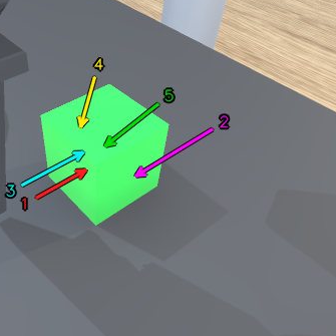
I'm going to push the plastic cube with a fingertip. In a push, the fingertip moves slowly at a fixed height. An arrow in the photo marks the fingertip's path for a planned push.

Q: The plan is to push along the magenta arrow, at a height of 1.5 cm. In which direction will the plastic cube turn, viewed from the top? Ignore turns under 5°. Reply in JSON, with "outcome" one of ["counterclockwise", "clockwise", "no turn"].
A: {"outcome": "clockwise"}
